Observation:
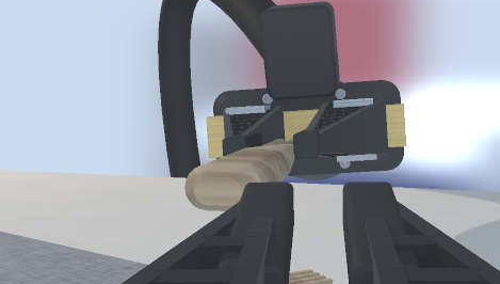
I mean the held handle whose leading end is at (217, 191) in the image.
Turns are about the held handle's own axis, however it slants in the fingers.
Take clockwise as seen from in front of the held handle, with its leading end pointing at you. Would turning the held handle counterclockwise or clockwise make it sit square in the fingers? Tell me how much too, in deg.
counterclockwise, 5°
